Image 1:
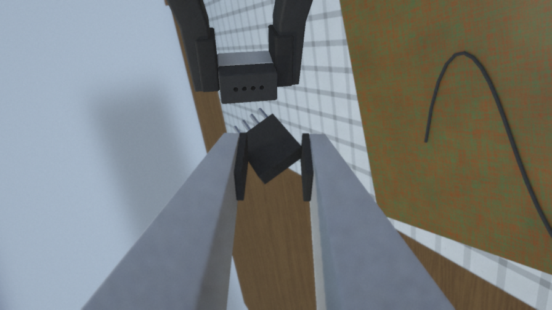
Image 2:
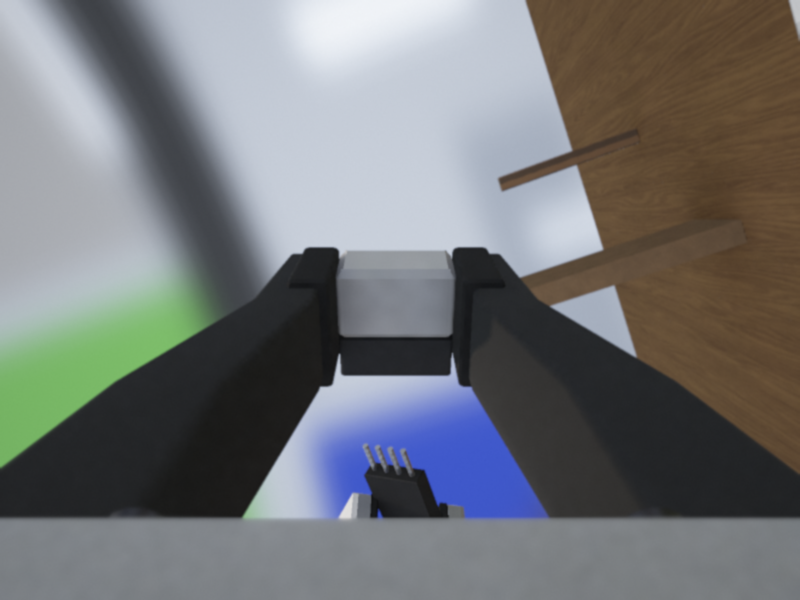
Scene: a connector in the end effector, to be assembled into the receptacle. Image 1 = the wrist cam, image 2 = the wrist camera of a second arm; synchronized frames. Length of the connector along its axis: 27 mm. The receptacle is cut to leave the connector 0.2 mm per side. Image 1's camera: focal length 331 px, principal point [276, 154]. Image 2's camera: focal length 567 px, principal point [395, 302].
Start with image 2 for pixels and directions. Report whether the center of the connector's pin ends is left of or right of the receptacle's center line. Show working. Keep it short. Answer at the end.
Leading end at [383, 447], receptacle at [395, 360]
Gap along the axis ≈ 23.7 mm
Pushed straight in, it lands at [382, 363]
Its miss has a component of 13.2 px left
Scale that way ≈ 4.58 px/mm
Offset = 13.2 / 4.58 = 2.9 mm
=> Left

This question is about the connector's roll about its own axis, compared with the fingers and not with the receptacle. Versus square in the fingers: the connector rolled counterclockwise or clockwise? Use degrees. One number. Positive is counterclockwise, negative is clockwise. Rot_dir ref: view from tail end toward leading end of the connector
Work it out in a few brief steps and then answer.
Across its leading end, its midline runs from [363, 445] to [405, 450]
Square in the fingers, that would run from [360, 453] to [407, 442]
So it's rolled about 26° counterclockwise
=> +26

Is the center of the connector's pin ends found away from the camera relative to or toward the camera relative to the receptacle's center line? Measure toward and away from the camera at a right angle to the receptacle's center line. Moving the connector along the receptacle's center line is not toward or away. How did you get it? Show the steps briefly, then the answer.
Image 2: leading end at [383, 447], receptacle at [395, 360]
Image 1: leading end at [247, 118], receptacle at [249, 88]
Let g be the gap along the axis, d the offset away from image 2's camera, and s the offset to the right in image 2
s ≈ -2.9 mm
In image 2 it looks 20.5 mm out along the axis: 0.84 g - 0.54 d - 0.01 s = 20.5
In image 1 it looks 9.8 mm out along the axis: 0.47 g + 0.87 d + 0.14 s = 9.8
Solving: g = 23.7 mm, d = -1.1 mm
=> Toward

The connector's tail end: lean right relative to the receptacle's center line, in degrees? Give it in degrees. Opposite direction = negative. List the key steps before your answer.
Leading end at [383, 447]
20 mm back along its center line: [407, 505]
If it were straight, that would be at [384, 509]
The difference has a component of 22.8 px right
At about 3.96 px/mm, that's 22.8 / 3.96 = 5.8 mm
Its tail end leans asin(5.8 / 20) = 17° that way, so its leading end points left
=> +17

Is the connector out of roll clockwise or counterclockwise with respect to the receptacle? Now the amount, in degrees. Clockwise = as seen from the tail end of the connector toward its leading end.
Counterclockwise, 27°

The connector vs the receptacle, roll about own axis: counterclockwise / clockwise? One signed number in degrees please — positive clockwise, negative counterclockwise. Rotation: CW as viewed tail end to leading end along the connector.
-27
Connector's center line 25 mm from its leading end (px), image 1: [279, 161]
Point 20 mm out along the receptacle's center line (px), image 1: [254, 114]
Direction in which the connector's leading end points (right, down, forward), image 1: [-0.44, -0.58, 0.69]
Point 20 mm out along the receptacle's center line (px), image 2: [395, 432]
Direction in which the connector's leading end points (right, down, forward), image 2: [-0.29, -0.85, -0.45]
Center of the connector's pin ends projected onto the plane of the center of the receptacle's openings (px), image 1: [241, 86]

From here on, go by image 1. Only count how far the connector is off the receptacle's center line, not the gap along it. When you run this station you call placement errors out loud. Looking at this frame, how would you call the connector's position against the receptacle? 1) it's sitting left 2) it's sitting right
1

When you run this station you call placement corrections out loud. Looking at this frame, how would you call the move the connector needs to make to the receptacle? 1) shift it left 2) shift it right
2

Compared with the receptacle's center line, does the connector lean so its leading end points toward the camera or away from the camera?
Toward

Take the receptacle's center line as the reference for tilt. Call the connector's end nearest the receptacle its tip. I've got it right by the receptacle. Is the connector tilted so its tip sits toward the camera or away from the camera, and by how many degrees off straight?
Tip toward the camera, 3°
